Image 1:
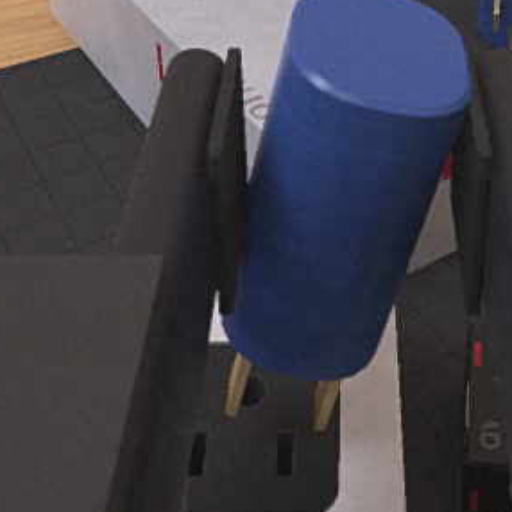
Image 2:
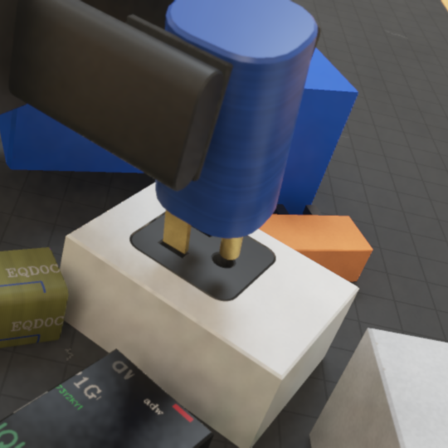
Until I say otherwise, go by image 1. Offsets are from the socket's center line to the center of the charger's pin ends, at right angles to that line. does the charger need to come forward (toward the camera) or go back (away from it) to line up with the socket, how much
forward, 2 mm
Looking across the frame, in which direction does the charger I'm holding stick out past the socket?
To the right.
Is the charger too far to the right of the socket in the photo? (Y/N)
Y
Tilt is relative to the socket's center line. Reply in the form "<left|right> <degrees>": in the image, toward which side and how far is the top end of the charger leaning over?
right 14
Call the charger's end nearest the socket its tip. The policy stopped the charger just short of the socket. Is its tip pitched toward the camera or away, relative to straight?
Its tip is pitched away from the camera.
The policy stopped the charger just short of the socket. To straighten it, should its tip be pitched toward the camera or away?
Its tip should be pitched toward the camera.
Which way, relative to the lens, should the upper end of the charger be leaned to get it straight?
Away from the lens
